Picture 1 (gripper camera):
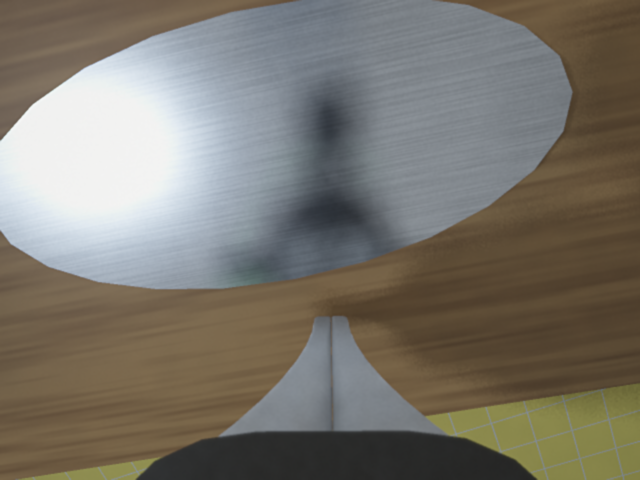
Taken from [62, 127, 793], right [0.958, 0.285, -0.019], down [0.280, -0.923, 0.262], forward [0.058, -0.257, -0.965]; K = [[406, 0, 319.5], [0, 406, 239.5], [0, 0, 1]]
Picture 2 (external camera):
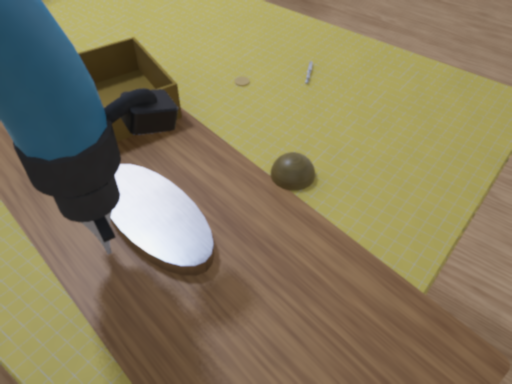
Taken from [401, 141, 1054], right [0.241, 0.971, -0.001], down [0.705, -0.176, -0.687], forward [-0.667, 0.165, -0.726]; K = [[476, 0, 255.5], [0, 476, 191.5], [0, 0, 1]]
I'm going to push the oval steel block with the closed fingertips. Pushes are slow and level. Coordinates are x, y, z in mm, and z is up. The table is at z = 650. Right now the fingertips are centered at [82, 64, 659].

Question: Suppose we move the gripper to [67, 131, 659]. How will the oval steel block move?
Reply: It slides, and turns counterclockwise by about 30° (seen from above).

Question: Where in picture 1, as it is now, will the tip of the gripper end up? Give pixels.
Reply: [346, 123]

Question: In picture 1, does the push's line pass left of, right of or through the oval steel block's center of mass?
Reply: Right of it
